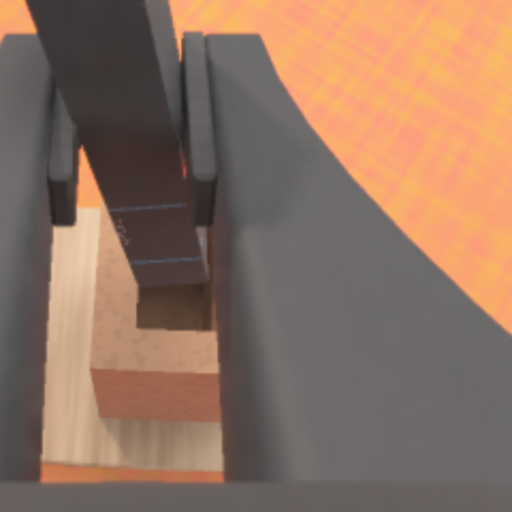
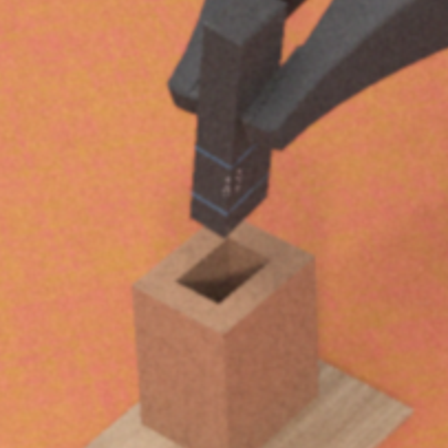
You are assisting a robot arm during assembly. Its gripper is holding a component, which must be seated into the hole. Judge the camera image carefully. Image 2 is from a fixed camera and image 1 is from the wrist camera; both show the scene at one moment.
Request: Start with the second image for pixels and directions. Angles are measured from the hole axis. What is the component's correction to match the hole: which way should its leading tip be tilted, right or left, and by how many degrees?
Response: Right, 5 degrees

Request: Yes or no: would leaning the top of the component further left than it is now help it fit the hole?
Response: yes

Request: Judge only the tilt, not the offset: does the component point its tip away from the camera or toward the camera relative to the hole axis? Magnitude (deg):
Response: Away, 9 degrees

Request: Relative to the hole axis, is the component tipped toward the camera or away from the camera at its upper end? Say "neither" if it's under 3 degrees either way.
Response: Toward

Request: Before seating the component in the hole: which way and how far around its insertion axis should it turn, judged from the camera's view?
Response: clockwise 3°

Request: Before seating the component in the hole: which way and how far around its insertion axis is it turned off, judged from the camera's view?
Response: counterclockwise 3°

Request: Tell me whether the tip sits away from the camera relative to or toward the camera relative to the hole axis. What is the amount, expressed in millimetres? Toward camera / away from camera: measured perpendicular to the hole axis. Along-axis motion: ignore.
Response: Toward, 0.5 mm
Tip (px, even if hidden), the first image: [172, 235]
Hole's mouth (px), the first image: [177, 274]
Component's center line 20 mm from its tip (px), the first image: [150, 157]
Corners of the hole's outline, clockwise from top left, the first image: [141, 219], [217, 222], [216, 331], [135, 328]
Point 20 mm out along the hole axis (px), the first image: [185, 221]
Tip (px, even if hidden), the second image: [228, 209]
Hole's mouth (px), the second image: [223, 270]
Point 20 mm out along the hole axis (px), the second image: [220, 196]
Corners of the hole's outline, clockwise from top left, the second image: [174, 281], [228, 237], [272, 259], [218, 305]
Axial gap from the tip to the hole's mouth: 16.9 mm
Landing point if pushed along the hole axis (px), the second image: [231, 271]
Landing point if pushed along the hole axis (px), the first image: [167, 278]
